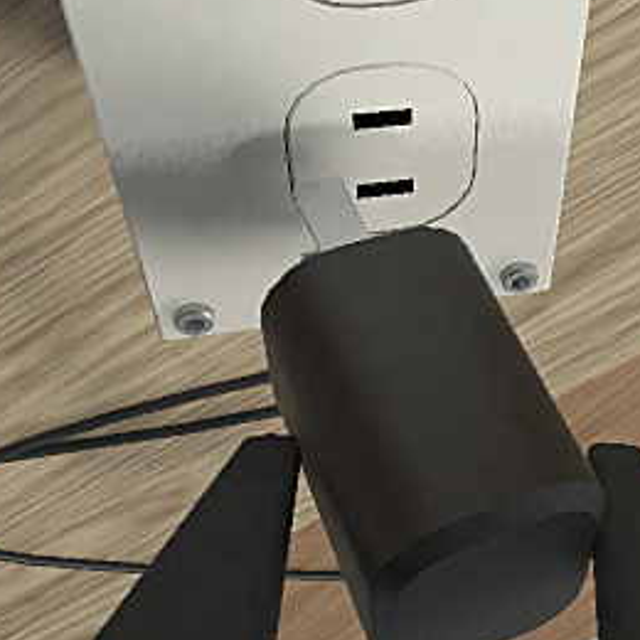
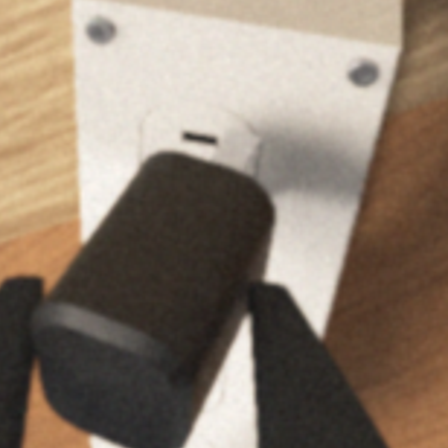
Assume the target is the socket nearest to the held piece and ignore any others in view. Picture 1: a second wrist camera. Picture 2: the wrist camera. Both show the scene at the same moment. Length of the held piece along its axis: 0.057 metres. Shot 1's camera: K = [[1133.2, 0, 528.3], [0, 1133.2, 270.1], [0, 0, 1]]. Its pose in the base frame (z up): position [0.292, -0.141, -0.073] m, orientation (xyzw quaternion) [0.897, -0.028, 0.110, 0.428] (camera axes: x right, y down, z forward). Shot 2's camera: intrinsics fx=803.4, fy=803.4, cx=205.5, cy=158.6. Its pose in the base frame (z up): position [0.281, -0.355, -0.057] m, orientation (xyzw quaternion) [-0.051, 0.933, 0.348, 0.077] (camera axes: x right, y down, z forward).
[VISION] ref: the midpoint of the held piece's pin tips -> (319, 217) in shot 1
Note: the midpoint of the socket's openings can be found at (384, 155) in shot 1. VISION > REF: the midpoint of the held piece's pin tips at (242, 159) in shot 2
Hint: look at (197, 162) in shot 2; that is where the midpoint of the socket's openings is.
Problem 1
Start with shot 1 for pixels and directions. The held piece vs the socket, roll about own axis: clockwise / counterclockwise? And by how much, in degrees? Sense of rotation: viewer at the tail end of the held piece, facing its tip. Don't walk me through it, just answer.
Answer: 0°

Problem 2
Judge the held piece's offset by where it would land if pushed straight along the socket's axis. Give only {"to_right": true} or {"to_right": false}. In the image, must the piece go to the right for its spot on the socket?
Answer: {"to_right": true}

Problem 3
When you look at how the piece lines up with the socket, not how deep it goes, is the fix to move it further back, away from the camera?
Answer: No

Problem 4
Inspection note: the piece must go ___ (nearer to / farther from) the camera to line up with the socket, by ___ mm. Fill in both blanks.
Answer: Nearer to, 6 mm

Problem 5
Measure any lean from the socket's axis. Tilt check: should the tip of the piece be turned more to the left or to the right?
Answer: right

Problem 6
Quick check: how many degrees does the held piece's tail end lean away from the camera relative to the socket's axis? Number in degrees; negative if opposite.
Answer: 0
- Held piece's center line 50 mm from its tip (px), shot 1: (468, 538)
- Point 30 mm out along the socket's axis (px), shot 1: (421, 338)
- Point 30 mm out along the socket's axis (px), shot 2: (166, 271)
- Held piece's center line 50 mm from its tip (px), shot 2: (126, 357)
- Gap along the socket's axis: 4 mm
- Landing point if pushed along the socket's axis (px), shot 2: (245, 146)
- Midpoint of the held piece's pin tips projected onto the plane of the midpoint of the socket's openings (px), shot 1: (316, 195)
